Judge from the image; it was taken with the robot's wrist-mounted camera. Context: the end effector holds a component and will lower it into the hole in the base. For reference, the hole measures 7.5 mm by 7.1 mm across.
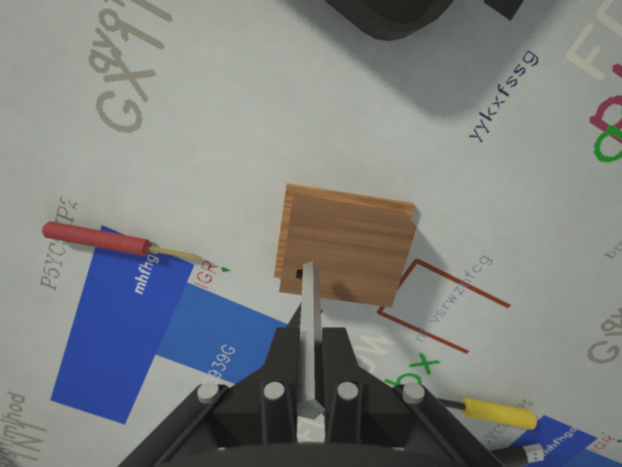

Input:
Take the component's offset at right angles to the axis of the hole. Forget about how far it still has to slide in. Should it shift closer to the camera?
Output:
No
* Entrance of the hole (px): (302, 274)
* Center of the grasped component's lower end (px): (310, 268)
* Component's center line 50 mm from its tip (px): (309, 350)
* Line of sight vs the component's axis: 29°
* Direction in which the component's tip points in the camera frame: [0.00, -0.39, 0.92]
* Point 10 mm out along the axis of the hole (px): (302, 286)
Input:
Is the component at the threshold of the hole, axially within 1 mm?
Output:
No
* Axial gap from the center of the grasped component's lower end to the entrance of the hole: 1.17 cm
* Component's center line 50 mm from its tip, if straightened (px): (309, 350)
